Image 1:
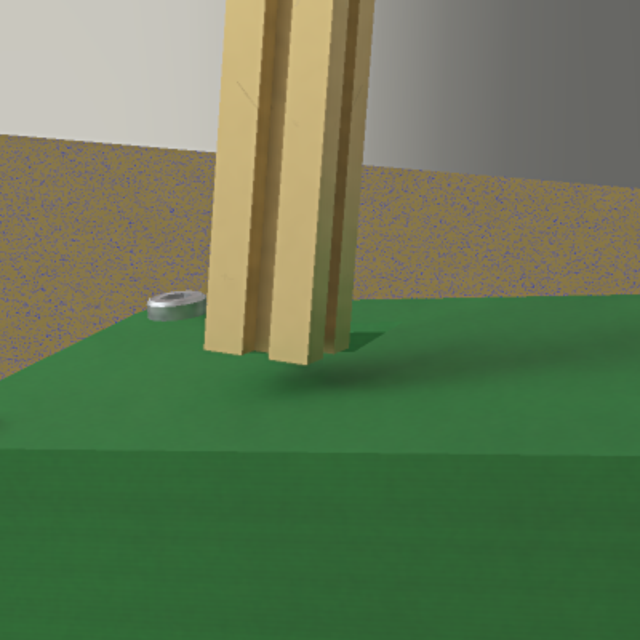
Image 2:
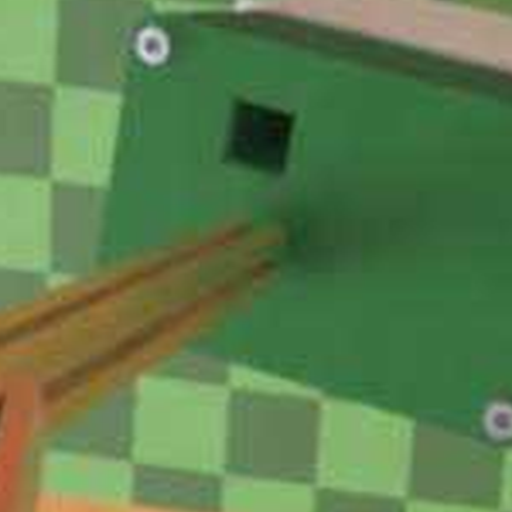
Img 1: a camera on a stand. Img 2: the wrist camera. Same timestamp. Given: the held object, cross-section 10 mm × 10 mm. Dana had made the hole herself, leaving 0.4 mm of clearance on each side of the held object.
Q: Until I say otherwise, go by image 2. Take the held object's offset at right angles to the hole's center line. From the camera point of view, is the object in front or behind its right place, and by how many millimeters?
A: Behind, 6.6 mm
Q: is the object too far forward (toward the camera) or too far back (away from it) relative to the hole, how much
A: too far back, 6.6 mm
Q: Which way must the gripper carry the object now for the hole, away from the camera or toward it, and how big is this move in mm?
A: Toward the camera, 6.6 mm.
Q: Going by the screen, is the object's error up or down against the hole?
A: The error is down on the screen.
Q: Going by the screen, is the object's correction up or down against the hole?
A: The correction is up on the screen.
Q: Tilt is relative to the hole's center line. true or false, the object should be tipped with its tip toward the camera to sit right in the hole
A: true
